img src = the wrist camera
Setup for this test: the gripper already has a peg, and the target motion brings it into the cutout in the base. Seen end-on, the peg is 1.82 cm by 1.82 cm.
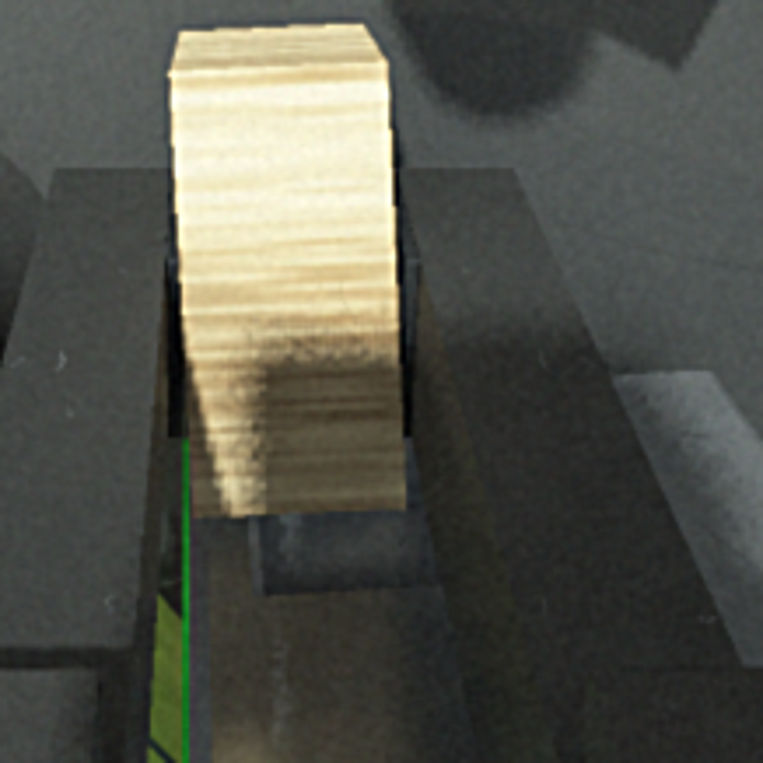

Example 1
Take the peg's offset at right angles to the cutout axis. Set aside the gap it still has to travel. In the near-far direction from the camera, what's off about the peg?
It's too near the camera.
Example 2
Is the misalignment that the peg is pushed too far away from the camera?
No
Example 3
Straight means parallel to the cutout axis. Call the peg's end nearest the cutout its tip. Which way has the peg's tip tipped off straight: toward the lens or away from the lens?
Toward the lens, by 9°.
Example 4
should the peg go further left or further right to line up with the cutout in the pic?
further right
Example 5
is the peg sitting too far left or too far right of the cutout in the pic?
too far left
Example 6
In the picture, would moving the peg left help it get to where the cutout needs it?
No
